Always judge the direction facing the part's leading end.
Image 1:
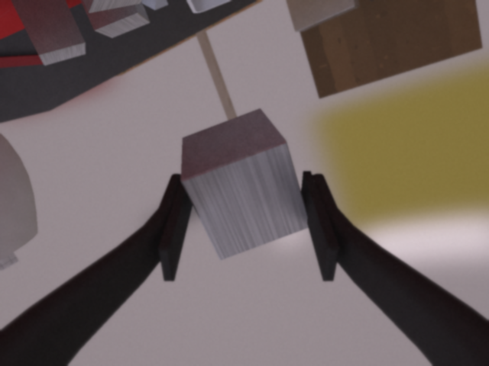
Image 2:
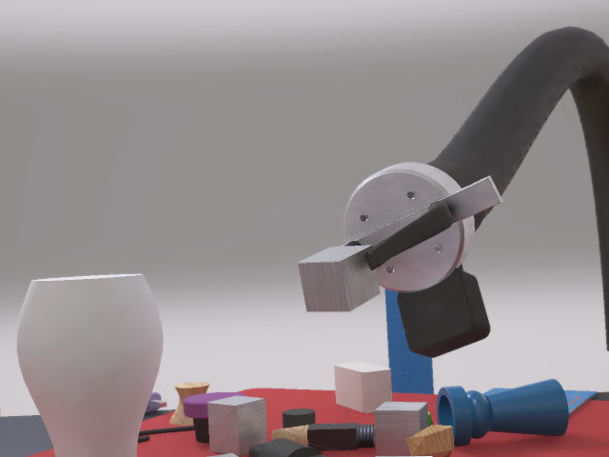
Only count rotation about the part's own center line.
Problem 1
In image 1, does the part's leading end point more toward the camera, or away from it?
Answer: away
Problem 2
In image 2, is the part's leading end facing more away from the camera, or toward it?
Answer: toward
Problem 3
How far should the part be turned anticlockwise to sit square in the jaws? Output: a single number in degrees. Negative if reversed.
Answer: 18.7
